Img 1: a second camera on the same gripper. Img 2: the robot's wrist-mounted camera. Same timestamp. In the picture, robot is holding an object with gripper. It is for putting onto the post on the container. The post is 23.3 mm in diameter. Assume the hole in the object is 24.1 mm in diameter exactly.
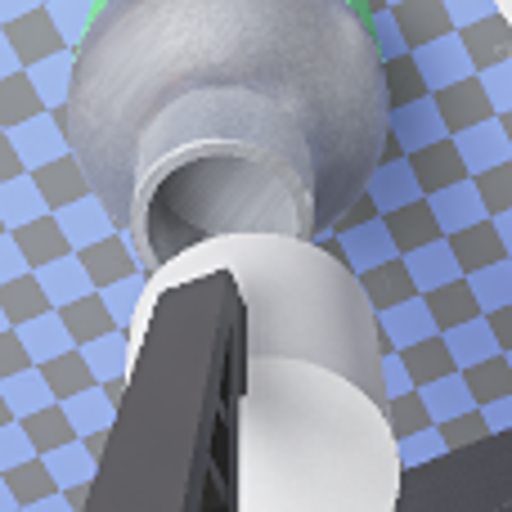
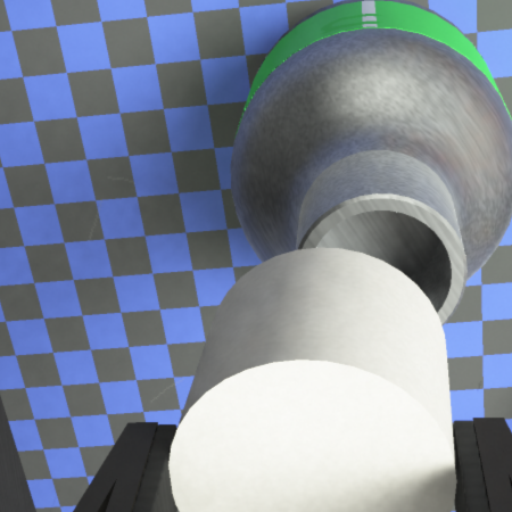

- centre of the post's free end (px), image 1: (221, 225)
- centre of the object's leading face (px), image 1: (253, 339)
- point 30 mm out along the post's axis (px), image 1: (215, 352)
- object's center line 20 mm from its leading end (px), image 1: (257, 447)
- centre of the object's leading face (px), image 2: (326, 354)
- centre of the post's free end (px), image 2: (379, 277)
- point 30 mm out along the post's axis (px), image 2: (386, 398)
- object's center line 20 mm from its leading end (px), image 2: (314, 454)
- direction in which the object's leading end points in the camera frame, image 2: [0.08, -0.52, 0.85]
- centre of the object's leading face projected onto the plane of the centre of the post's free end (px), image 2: (329, 288)
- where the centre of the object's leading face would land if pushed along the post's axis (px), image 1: (253, 265)
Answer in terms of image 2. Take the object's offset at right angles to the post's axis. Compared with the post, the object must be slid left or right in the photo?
Right
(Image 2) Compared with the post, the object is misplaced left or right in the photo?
Left
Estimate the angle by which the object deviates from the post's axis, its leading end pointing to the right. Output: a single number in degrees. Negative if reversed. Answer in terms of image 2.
2
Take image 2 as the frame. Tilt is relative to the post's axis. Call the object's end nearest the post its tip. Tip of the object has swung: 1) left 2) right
2
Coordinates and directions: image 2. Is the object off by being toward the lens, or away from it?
Away from the lens, 1.6 mm.
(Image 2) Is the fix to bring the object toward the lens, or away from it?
Toward the lens, 1.6 mm.
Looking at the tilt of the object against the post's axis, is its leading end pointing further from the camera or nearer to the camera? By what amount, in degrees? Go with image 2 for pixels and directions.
nearer, 1°
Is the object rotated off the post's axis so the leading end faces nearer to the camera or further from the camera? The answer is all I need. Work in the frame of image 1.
nearer
